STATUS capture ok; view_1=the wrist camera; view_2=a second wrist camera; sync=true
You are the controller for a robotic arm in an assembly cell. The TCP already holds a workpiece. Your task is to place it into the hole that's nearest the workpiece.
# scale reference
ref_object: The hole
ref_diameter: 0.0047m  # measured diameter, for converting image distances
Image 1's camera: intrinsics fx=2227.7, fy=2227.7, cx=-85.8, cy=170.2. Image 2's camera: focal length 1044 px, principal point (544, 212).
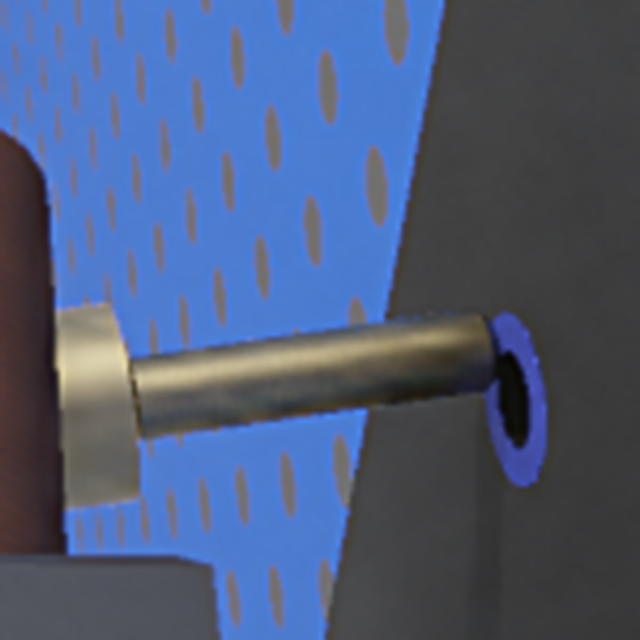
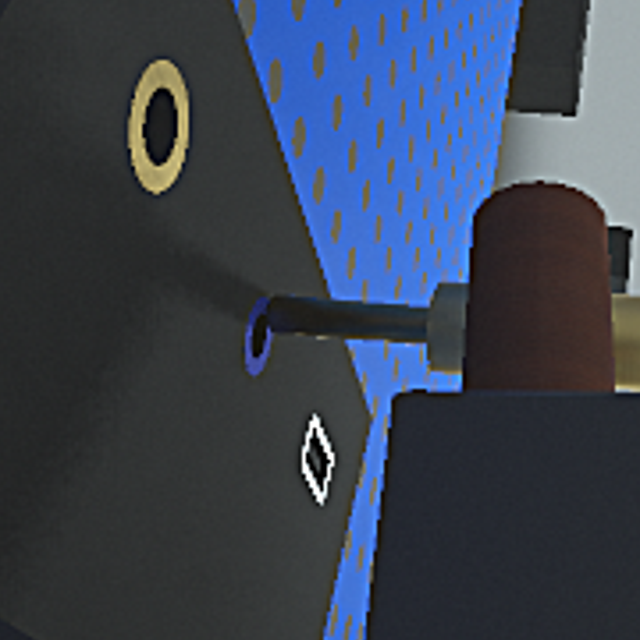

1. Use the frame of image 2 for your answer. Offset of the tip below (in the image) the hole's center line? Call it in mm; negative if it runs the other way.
-2.4
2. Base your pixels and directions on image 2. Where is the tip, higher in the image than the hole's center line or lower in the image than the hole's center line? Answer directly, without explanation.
Higher
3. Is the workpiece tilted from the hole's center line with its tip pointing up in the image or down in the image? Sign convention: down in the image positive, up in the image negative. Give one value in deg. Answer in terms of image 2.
1
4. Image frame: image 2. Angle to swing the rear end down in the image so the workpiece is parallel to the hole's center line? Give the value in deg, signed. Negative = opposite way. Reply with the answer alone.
1
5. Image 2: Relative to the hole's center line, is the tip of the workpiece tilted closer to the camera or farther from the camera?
Farther
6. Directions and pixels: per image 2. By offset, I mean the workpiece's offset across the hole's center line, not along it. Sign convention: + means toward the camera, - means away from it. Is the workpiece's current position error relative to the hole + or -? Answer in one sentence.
The error is -.
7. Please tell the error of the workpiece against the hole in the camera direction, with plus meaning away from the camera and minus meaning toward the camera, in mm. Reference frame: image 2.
+1.8 mm
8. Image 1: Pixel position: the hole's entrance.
(514, 400)
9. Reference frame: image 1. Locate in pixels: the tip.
(491, 348)
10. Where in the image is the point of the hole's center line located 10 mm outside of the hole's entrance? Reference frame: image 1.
(305, 417)
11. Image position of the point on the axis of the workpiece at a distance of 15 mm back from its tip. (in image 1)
(183, 392)
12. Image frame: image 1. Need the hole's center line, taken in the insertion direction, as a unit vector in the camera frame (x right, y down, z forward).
[0.99, -0.07, 0.08]
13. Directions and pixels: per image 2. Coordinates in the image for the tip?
(269, 313)
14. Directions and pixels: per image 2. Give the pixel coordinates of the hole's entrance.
(258, 336)
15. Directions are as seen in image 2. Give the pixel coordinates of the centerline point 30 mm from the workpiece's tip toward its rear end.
(554, 335)
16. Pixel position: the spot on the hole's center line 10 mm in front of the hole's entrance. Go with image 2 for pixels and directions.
(354, 345)
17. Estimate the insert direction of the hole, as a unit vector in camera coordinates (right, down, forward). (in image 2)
[-0.99, -0.09, 0.07]
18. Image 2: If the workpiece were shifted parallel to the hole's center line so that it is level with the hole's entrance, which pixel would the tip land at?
(267, 313)
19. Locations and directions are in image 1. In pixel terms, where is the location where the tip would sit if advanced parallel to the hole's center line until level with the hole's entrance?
(496, 347)
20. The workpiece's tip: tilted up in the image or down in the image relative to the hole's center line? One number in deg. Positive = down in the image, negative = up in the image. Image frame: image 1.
-3
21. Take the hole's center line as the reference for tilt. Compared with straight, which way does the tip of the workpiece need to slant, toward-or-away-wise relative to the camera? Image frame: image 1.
Away from the camera
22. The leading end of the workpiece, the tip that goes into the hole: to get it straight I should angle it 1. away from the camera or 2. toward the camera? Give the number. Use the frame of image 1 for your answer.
1
